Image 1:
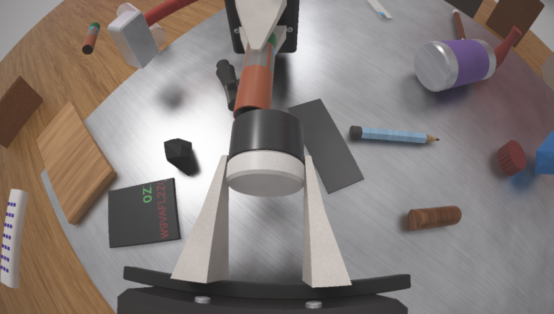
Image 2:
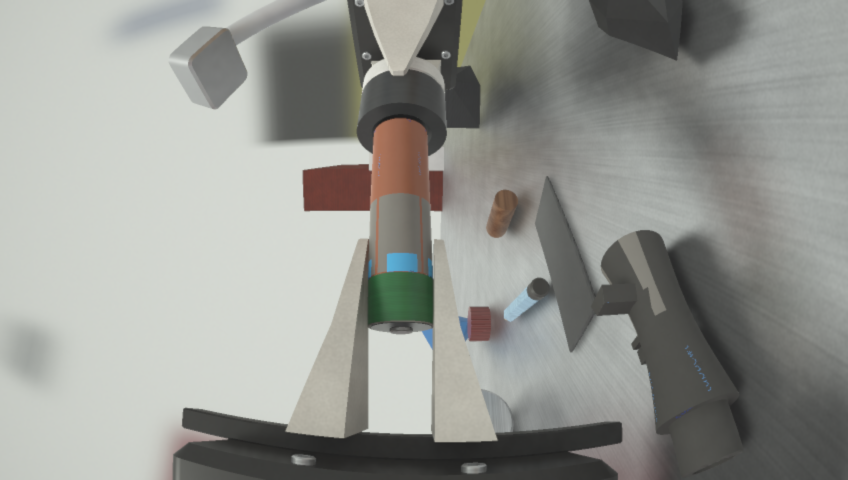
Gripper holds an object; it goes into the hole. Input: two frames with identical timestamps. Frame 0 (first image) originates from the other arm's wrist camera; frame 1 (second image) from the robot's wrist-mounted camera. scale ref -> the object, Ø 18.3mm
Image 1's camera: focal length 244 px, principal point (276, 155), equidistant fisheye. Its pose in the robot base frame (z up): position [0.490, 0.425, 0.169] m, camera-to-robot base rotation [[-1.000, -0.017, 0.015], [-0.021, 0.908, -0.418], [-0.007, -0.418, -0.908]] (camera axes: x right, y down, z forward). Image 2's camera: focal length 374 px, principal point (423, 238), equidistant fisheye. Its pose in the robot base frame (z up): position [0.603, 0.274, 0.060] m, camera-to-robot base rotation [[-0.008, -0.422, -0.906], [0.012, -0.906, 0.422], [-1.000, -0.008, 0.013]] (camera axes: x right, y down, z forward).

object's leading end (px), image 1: (251, 117)
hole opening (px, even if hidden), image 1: (267, 130)
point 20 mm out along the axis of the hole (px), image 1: (269, 97)
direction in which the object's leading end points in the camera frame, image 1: [-0.05, 0.89, -0.45]
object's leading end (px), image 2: (400, 135)
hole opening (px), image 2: (401, 134)
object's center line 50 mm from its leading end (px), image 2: (400, 275)
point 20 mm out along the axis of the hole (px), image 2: (399, 178)
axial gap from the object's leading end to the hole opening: 7.3 mm
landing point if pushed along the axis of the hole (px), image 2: (401, 119)
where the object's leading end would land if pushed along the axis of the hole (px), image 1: (250, 130)
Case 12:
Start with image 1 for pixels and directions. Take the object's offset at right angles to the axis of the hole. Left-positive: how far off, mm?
8.2 mm
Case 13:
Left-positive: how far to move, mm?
-8.2 mm
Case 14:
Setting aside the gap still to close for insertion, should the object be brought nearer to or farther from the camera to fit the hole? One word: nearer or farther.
nearer
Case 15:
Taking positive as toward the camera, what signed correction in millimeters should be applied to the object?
+1.2 mm
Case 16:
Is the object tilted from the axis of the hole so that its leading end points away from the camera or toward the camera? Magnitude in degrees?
toward, 1°
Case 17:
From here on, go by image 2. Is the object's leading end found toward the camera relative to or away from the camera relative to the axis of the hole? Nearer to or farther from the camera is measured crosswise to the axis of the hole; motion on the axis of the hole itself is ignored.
toward
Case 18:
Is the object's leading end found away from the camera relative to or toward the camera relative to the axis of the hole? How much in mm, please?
toward, 8.3 mm
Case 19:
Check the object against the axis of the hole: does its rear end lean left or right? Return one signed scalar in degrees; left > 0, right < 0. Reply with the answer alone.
-2
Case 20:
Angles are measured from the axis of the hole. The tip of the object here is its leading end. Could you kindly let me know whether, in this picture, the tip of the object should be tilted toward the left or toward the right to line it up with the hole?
The tip should be tilted toward the right.
